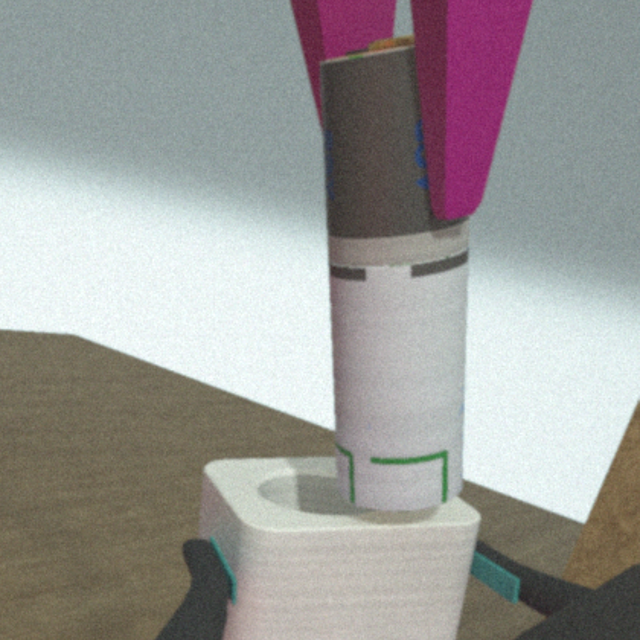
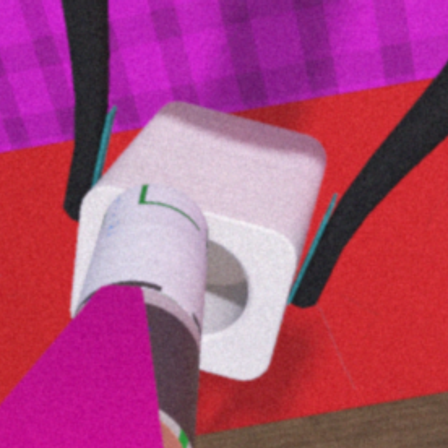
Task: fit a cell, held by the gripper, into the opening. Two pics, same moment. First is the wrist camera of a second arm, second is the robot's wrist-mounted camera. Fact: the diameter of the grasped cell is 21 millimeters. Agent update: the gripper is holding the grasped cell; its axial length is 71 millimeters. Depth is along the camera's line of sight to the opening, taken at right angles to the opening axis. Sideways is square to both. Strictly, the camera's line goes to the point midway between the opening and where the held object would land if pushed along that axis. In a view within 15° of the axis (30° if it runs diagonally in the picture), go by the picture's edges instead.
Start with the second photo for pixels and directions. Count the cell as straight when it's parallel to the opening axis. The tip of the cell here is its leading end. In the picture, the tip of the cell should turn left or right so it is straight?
right
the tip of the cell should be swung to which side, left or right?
right
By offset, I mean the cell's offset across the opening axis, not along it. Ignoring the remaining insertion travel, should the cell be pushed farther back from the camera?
Yes.
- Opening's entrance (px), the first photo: [318, 490]
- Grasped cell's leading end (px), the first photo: [398, 486]
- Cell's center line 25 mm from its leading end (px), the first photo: [397, 350]
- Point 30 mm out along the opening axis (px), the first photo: [338, 335]
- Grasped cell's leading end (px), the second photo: [155, 233]
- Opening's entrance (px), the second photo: [193, 290]
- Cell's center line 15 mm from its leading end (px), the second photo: [149, 268]
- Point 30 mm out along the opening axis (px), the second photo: [156, 366]
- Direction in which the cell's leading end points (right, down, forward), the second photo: [0.00, -0.57, 0.82]
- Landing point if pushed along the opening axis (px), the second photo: [163, 221]
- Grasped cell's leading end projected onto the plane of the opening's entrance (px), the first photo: [393, 515]
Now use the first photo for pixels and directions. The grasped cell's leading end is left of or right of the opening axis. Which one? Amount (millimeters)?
13.9 mm right
